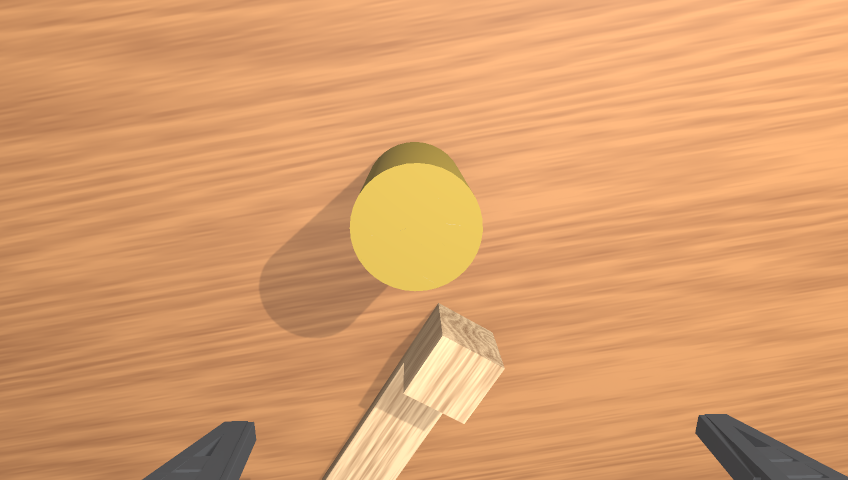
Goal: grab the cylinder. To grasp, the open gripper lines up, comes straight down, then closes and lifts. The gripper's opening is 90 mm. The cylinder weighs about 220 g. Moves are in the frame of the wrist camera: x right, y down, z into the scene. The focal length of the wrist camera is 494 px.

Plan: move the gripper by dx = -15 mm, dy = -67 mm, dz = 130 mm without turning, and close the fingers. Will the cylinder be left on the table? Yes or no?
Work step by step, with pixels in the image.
Open fingertips: (319, 177) and (512, 177)
Their height above the table: 71 mm
Way in: clear.
The fingers overlap it by 16 mm from their tips.
They meet a corner or a slope.
That's too steep for friction to hold.
Answer: Yes

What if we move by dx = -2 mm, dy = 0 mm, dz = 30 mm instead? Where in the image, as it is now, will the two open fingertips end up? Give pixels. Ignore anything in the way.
(287, 386) and (628, 382)

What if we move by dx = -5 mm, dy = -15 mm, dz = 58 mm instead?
(301, 313) and (580, 311)
